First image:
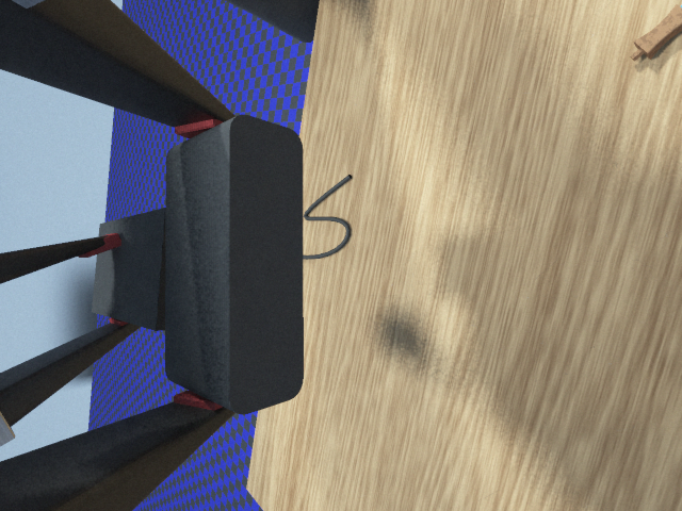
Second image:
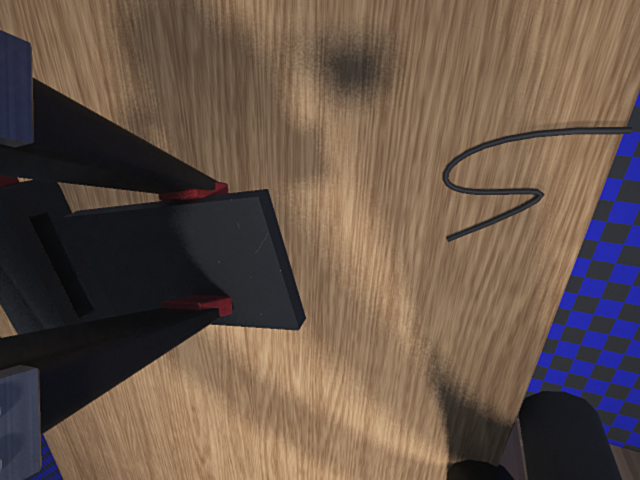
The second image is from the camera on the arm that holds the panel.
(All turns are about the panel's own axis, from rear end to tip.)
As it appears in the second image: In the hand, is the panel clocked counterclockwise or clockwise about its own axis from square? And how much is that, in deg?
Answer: Counterclockwise, 27°

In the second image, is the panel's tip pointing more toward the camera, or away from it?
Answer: Away

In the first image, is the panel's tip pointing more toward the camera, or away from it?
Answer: Toward

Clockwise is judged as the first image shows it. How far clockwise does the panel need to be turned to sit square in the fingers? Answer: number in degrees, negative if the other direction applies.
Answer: -27

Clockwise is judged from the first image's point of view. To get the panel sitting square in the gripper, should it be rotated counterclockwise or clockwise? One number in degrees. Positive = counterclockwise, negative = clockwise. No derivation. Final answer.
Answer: 27

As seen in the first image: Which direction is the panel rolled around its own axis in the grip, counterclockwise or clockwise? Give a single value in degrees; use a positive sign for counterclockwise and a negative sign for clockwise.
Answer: -27
